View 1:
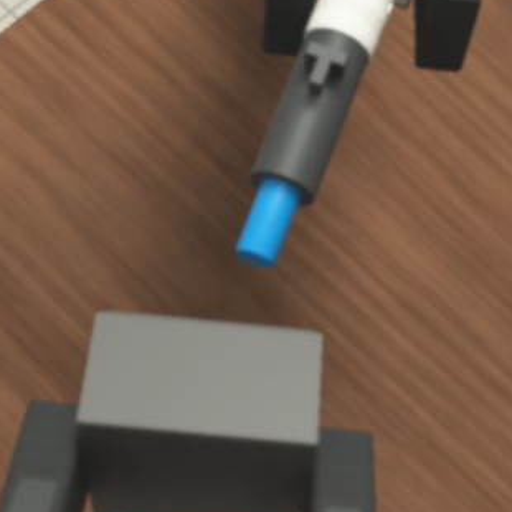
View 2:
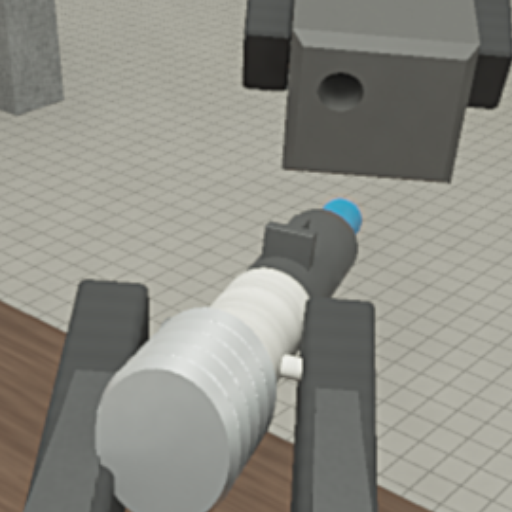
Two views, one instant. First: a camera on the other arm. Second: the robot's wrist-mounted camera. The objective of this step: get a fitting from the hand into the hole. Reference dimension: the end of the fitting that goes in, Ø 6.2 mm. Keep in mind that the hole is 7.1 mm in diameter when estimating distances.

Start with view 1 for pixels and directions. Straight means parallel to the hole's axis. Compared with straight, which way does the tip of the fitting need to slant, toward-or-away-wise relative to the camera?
Toward the camera

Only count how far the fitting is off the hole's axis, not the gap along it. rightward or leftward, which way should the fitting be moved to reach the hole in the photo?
rightward

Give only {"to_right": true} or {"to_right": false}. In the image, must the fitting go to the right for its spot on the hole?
{"to_right": true}

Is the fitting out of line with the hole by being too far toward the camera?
No

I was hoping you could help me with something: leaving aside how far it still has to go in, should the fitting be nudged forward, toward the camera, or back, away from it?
forward

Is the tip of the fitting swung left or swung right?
It's swung left.

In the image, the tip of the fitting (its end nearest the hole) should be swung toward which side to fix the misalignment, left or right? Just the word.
right

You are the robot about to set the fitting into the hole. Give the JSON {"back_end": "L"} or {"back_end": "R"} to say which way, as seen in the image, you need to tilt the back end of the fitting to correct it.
{"back_end": "L"}
